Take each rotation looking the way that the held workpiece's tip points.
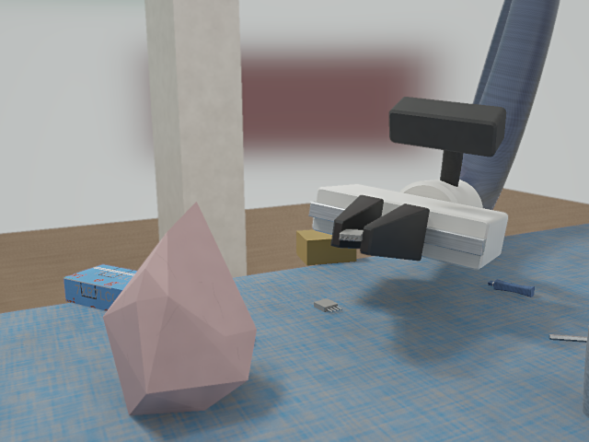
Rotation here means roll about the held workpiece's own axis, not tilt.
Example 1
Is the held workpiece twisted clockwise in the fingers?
Yes
